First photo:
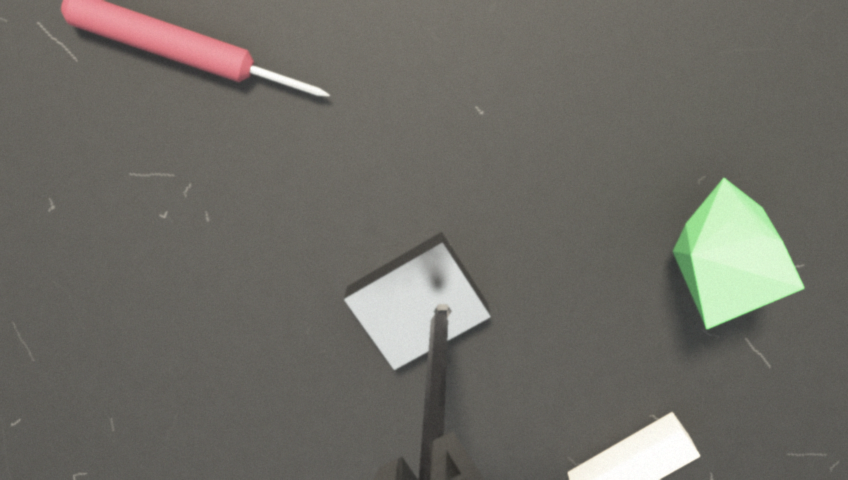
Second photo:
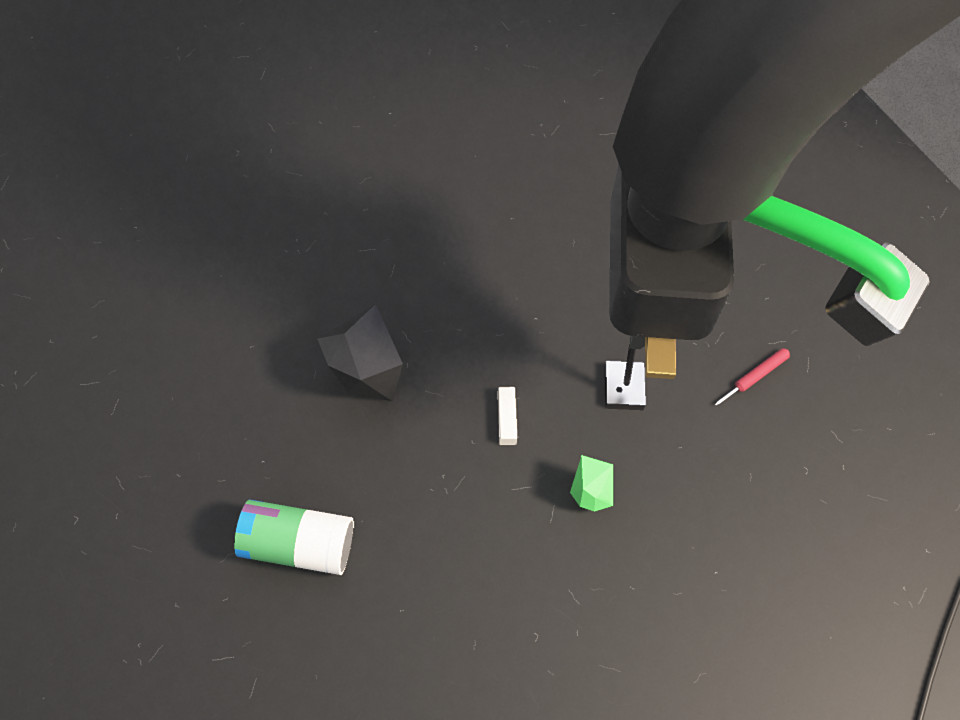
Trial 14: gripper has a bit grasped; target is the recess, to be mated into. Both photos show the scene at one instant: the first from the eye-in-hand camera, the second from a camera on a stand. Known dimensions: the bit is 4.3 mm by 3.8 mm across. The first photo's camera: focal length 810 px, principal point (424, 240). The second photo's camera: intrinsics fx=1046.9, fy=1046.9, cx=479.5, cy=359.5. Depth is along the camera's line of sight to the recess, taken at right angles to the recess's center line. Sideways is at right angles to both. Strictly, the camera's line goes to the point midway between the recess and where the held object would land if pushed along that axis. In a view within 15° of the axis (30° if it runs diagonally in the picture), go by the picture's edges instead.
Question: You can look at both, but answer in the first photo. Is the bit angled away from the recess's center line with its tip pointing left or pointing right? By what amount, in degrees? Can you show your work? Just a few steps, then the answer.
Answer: Tip at (439, 319)
30 mm back along its center line: (435, 394)
If it were straight, that would be at (442, 382)
The difference has a component of 7.5 px left
At about 4.76 px/mm, that's 7.5 / 4.76 = 1.6 mm
Its back end leans asin(1.6 / 30) = 3° that way, so its tip points right
Final answer: right, 3°
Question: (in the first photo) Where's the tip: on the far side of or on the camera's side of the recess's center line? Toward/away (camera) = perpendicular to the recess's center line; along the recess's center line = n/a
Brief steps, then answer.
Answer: The first photo: tip at (439, 319), recess at (442, 311)
The second photo: tip at (626, 383), recess at (619, 389)
Let g be the gap along the axis, d the offset away from the first photo's camera, and s the offset to the right in the first photo
s ≈ -0.9 mm
In the first photo it looks 1.9 mm out along the axis: 0.43 g + 0.91 d = 1.9
In the second photo it looks 3.0 mm across the axis (right is positive): -0.98 d - 0.19 s = 3.0
Solving: g = 10.5 mm, d = -2.9 mm
Final answer: camera's side
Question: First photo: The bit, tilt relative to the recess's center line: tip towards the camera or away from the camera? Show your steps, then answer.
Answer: If it were straight, the bit would be seen about 26° from end-on
It's seen about 32° from end-on
Its back end leans 32 - 26 = 6° away from the camera, so its tip points towards the camera
Final answer: towards
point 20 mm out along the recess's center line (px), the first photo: (444, 347)
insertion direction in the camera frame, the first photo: [0.00, -0.34, 0.94]
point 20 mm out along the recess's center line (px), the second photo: (624, 375)
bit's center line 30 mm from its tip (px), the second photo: (630, 357)
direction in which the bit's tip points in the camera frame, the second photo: [0.04, 0.53, 0.84]
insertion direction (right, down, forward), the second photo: [-0.03, 0.45, 0.89]
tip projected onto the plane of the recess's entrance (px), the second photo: (624, 390)
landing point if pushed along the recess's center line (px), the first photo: (438, 301)
